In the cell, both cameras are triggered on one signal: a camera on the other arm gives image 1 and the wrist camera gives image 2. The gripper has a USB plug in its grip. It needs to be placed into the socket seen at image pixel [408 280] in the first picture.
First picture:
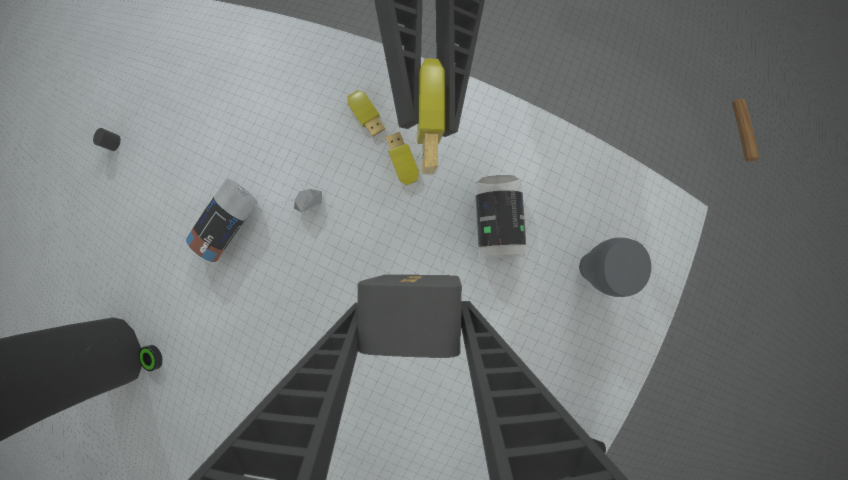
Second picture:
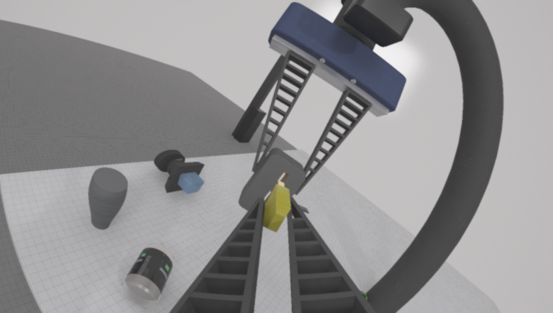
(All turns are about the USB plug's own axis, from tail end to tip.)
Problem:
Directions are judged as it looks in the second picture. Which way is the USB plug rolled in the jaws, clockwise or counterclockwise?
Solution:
clockwise
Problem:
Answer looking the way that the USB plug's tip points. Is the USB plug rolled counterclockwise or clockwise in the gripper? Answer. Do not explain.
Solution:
clockwise
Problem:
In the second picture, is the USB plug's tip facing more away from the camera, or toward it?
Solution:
away
